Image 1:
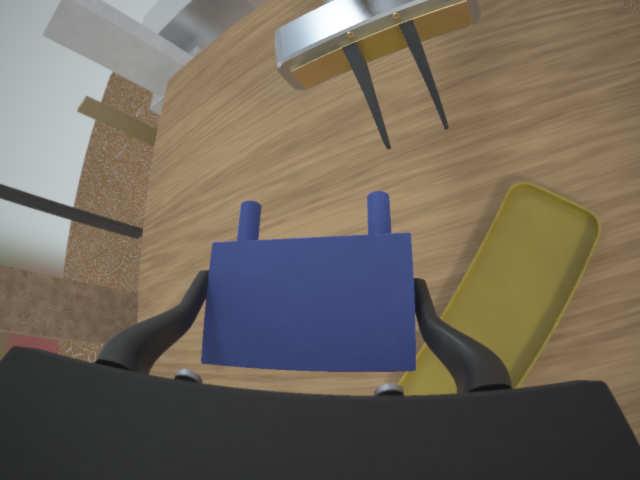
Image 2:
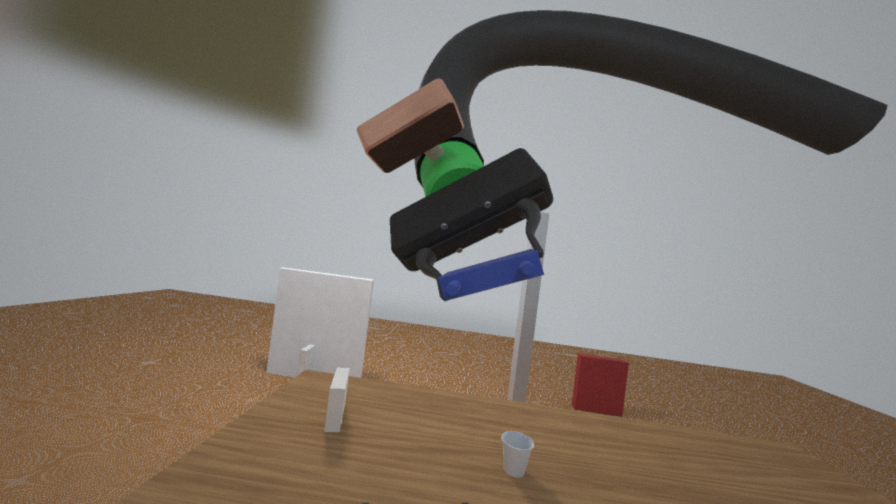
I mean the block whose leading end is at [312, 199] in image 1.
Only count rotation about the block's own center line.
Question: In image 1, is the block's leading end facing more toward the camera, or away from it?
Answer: Away
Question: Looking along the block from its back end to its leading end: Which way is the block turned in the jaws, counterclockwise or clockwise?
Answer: Counterclockwise
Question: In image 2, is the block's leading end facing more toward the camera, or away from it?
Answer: Toward
